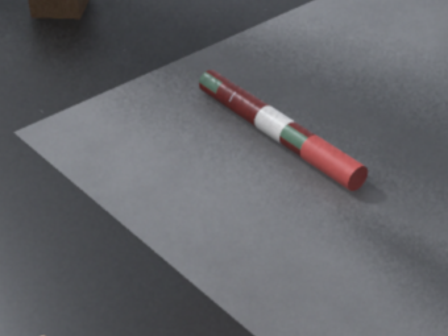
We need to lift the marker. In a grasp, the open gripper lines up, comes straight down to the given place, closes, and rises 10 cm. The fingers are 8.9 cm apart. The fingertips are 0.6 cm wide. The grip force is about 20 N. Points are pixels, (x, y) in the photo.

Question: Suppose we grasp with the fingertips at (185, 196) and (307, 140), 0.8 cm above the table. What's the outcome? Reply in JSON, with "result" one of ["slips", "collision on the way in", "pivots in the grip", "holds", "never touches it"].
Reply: {"result": "collision on the way in"}
